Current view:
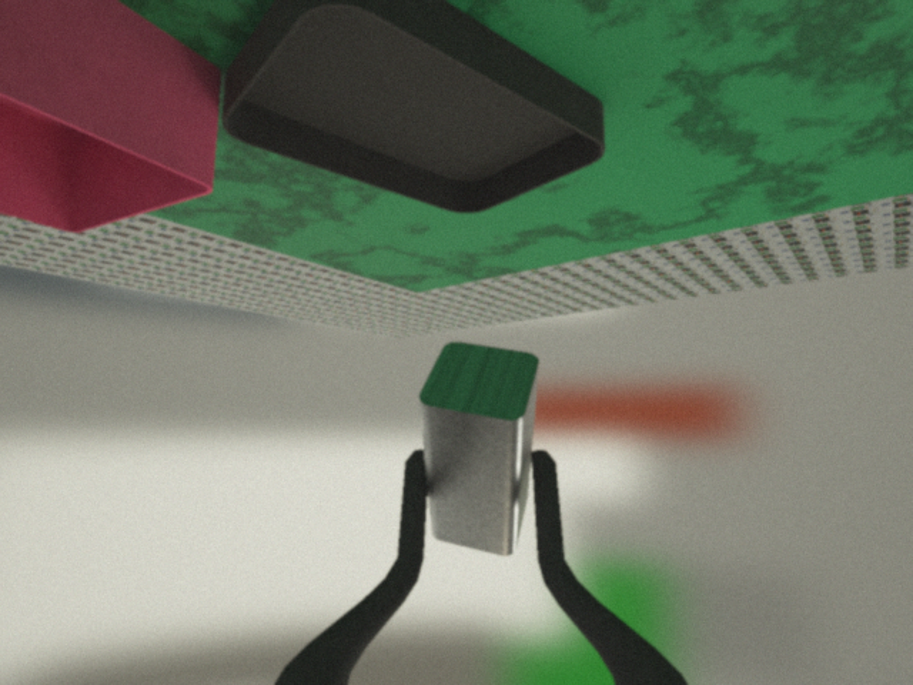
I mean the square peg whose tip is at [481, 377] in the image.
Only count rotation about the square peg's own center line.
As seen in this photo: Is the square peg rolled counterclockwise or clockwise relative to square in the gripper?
clockwise
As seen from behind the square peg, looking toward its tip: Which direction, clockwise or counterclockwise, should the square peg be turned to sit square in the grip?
clockwise
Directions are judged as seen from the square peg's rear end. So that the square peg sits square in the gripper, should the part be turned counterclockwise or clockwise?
clockwise
